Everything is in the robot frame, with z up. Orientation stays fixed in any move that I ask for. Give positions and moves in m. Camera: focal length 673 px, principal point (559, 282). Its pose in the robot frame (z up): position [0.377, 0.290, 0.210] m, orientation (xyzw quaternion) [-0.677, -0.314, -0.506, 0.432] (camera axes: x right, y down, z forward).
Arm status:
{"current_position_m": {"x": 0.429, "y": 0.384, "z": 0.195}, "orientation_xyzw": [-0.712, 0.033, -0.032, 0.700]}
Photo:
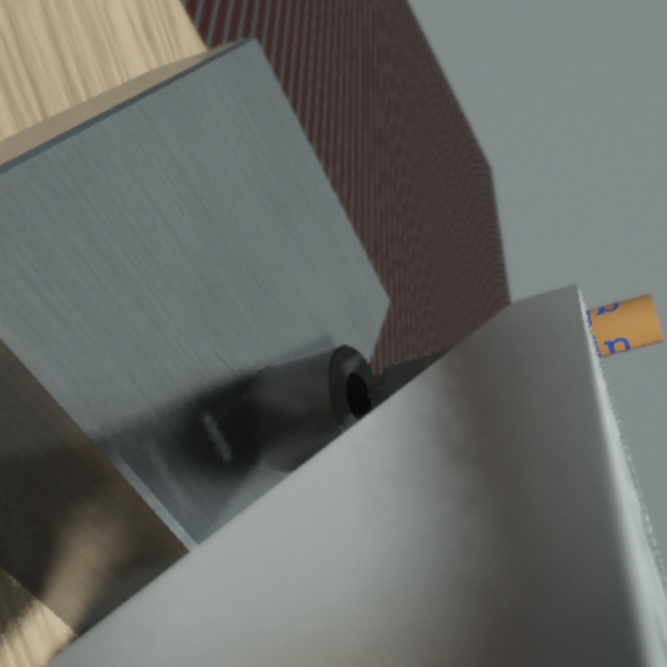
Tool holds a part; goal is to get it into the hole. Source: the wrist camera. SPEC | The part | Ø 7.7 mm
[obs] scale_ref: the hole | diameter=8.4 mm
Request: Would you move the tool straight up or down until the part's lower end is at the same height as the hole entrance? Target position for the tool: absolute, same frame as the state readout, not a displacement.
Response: {"x": 0.429, "y": 0.384, "z": 0.193}
